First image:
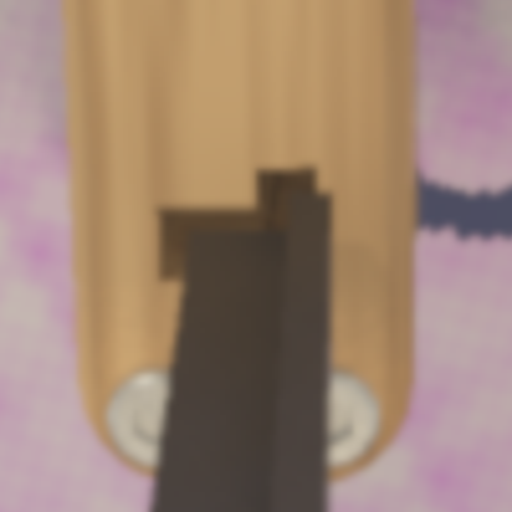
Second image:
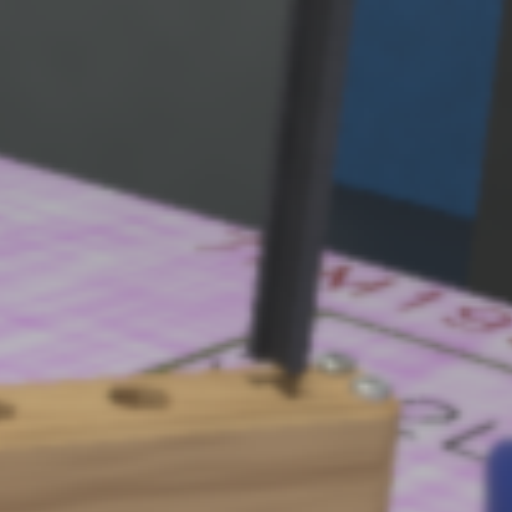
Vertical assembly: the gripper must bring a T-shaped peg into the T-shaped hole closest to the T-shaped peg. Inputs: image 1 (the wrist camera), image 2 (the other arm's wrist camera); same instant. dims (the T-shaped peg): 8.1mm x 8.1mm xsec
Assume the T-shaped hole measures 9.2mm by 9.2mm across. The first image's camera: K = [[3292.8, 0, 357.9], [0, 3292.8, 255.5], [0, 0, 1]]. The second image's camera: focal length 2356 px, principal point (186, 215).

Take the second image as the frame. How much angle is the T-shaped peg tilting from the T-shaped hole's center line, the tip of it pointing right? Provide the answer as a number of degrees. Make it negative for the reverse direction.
-1

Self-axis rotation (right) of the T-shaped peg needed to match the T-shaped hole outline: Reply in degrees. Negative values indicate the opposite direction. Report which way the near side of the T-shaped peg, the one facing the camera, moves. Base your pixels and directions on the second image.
1

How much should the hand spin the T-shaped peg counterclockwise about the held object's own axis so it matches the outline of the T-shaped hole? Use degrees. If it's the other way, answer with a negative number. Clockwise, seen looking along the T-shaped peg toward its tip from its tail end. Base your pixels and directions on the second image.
1

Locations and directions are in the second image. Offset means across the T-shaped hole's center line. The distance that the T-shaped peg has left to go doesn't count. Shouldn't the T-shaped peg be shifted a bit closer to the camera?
Yes

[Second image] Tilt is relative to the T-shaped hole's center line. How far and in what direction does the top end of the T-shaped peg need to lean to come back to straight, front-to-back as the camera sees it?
2° toward the camera
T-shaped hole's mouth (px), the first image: (238, 244)
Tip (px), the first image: (261, 255)
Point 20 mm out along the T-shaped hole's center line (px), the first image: (217, 362)
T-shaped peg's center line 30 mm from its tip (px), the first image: (244, 463)
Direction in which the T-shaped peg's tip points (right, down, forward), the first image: [0.00, -0.34, 0.94]
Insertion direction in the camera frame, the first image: [0.02, -0.31, 0.95]
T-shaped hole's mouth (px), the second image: (287, 386)
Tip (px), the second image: (284, 366)
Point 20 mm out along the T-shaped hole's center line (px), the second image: (302, 248)
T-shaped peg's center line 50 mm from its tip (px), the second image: (328, 10)
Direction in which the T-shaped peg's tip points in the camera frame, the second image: [-0.11, 0.97, 0.24]
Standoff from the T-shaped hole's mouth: 2 mm
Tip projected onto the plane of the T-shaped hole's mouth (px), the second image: (282, 382)
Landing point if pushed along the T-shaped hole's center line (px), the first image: (263, 243)

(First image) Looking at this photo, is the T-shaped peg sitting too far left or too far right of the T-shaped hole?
It's sitting too far right.

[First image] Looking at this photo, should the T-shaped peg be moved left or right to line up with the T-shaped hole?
It should be moved left.
